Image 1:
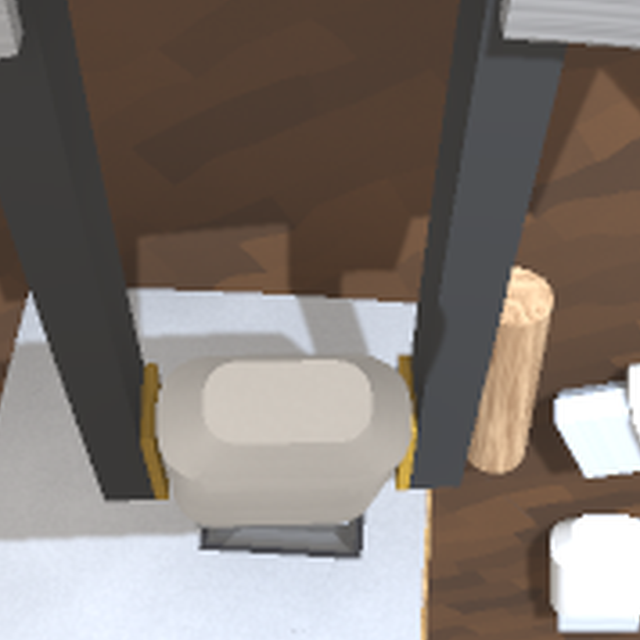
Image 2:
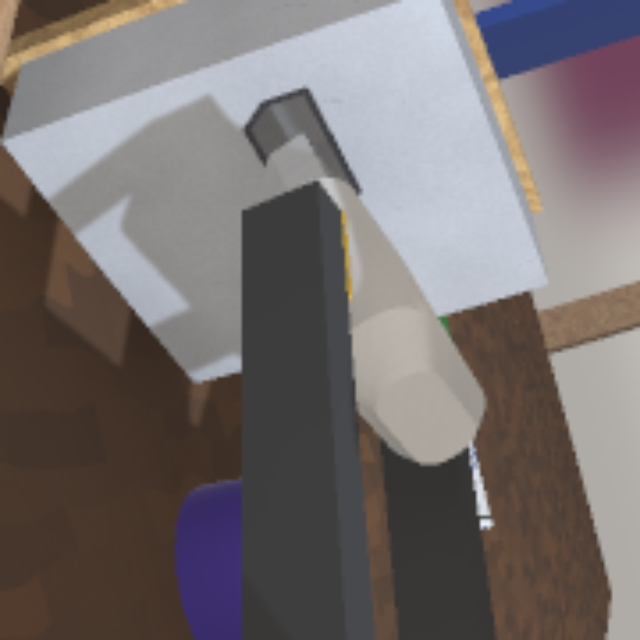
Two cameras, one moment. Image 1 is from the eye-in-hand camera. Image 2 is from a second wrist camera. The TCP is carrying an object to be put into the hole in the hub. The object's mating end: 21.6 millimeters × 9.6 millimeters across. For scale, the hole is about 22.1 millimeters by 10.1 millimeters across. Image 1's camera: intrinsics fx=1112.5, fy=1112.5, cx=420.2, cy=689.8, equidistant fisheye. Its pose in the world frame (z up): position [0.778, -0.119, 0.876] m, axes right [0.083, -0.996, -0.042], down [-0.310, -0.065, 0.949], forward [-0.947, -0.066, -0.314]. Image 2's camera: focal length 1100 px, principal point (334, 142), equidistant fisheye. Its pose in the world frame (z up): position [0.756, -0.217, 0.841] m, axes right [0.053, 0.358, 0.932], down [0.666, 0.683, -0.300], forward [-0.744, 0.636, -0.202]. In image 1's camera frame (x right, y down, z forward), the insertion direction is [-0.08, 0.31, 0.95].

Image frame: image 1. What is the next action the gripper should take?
Tilt the object's back end 3 deg to the left and 18 deg further from the camera, pivoting on its tip. Turn it 7 deg clockwise, as seen from its back end. Shift the object 1.5 mm to the right and 0.7 mm further from the camera. Then push it straight in.
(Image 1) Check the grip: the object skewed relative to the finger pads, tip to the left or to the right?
Left
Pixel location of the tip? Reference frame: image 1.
(271, 494)
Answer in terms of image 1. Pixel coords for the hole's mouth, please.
(283, 517)
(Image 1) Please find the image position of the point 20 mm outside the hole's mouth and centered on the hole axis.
(279, 450)
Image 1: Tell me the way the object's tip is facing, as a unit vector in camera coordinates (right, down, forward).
[-0.16, 0.01, 0.99]
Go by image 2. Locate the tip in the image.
(310, 197)
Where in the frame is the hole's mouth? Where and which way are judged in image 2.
(299, 153)
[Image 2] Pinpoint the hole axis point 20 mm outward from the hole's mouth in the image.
(304, 246)
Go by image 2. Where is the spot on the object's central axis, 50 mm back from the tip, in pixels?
(426, 417)
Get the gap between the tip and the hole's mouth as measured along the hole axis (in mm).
8.9 mm
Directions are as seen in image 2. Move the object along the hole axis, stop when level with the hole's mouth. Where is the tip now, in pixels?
(308, 158)
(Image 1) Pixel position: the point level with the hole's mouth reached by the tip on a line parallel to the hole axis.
(273, 522)
